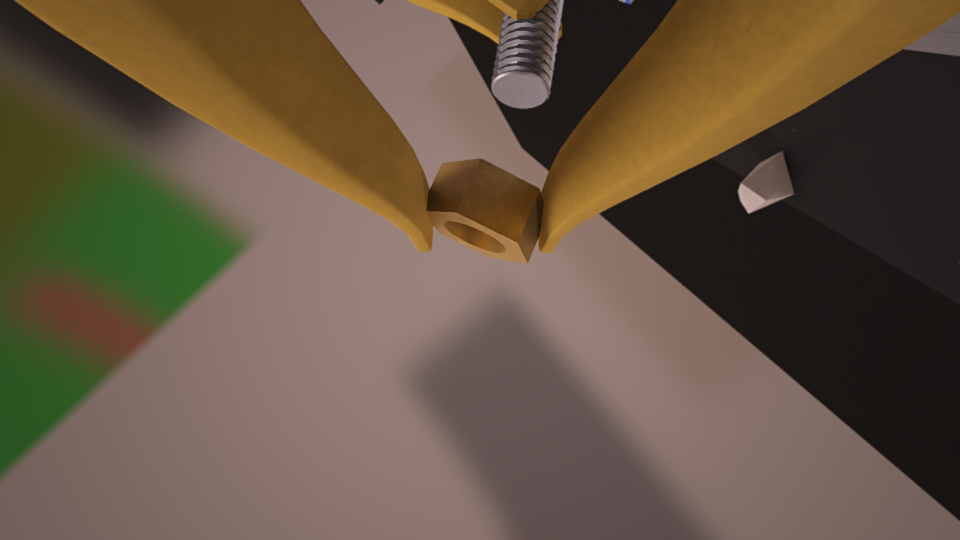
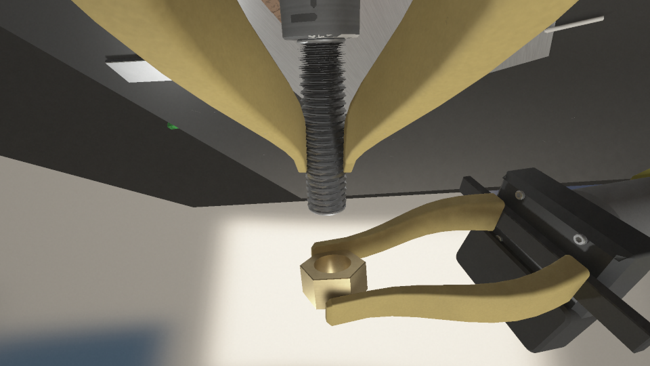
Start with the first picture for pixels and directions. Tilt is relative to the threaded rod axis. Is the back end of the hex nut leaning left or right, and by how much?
Left, 14°
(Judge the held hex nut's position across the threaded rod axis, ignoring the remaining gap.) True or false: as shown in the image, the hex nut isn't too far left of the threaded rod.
False
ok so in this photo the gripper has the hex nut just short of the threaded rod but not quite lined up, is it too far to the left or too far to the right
too far to the left
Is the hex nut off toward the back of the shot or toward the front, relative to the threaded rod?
Toward the front
